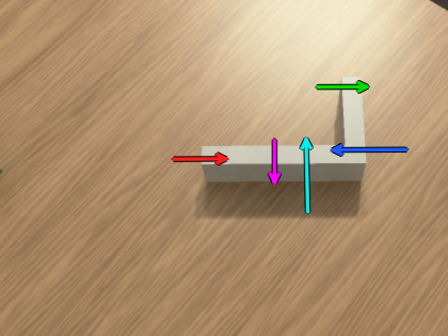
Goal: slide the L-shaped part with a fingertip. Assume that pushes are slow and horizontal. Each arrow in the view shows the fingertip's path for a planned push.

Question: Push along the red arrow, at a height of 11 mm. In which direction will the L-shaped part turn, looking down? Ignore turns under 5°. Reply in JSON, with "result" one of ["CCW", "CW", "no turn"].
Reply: {"result": "no turn"}
